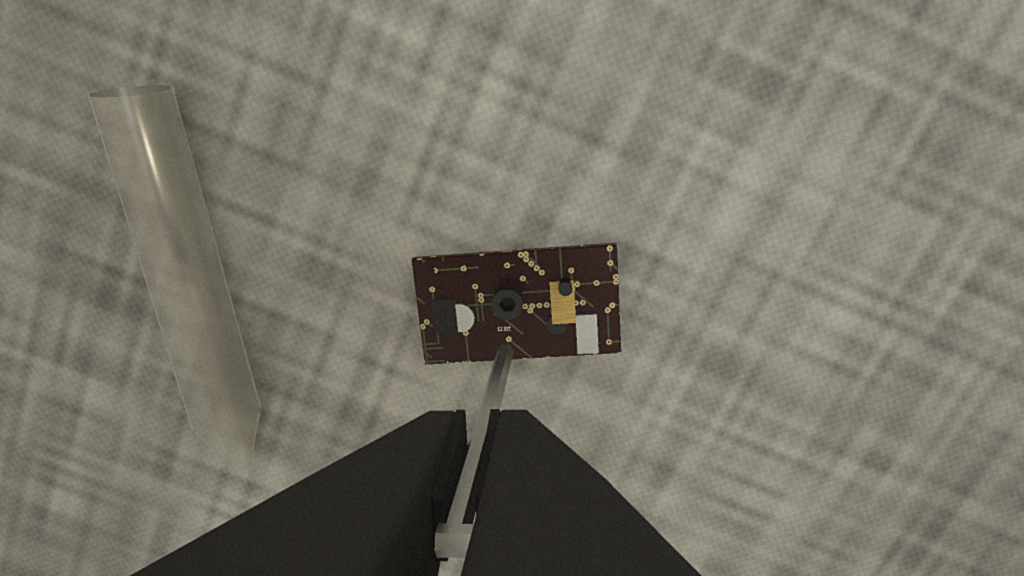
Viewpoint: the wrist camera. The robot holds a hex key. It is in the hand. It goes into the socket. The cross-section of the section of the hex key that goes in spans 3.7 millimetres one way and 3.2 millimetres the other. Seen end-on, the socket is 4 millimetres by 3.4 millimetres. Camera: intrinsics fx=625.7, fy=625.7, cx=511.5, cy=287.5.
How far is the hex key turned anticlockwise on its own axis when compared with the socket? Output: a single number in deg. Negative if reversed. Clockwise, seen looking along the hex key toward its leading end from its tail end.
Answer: -3
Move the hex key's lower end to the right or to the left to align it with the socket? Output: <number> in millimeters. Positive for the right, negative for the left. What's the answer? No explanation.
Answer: -1.5
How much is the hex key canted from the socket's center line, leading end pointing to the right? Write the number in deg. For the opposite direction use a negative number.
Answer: 2
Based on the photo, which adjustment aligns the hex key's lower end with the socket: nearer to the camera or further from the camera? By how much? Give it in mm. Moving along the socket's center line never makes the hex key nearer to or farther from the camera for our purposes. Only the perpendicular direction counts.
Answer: Nearer, 6.5 mm
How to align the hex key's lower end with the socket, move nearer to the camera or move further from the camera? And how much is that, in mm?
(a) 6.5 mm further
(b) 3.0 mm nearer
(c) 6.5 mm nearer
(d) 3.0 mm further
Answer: c
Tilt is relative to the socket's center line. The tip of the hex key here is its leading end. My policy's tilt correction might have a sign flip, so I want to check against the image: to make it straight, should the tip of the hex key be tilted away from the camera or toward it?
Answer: The tip should be tilted toward the camera.
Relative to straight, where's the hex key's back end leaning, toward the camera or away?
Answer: It's leaning toward the camera.
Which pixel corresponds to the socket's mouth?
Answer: (507, 305)
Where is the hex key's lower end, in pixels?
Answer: (505, 350)
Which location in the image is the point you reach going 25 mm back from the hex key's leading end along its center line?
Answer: (493, 395)
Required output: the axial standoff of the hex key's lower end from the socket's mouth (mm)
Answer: 13.7 mm
